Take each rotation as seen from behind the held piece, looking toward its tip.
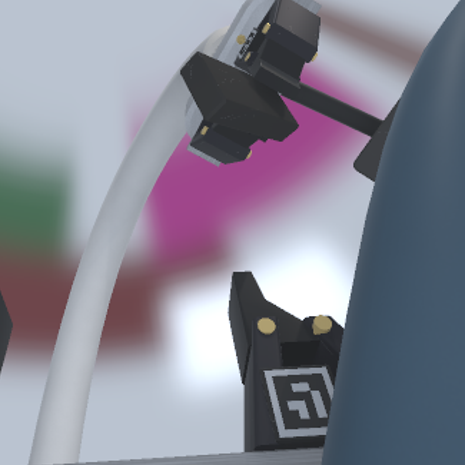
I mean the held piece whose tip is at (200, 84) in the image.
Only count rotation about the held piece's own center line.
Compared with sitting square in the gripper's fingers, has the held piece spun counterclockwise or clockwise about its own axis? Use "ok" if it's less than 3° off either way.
counterclockwise
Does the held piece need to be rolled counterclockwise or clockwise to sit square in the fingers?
clockwise
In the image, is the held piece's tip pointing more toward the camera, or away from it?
toward
